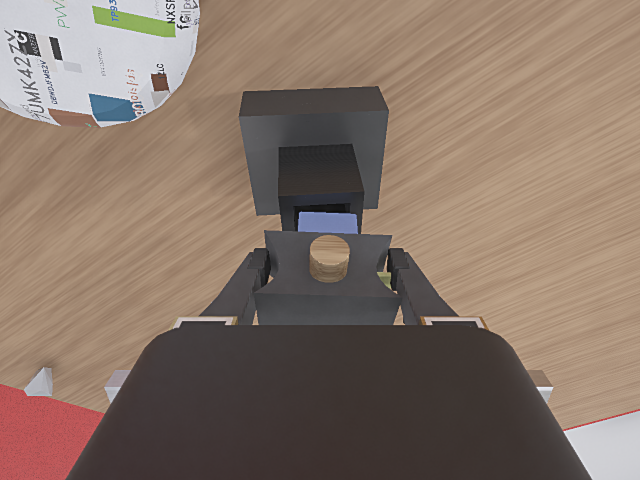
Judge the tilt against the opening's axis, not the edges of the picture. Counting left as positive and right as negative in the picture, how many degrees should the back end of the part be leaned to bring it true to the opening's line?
-5°
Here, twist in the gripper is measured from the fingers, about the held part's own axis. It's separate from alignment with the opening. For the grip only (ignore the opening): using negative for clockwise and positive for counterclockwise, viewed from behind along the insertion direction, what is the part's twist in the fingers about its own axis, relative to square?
-3°
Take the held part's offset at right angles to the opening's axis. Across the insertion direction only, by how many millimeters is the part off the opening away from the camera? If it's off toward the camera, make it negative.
+1.0 mm
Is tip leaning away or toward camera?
toward
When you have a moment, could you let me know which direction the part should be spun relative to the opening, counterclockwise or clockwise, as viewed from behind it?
Counterclockwise
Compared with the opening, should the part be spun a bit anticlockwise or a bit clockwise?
anticlockwise
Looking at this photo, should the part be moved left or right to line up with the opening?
It should be moved left.
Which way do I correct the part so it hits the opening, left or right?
left
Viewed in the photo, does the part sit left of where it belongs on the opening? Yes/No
No
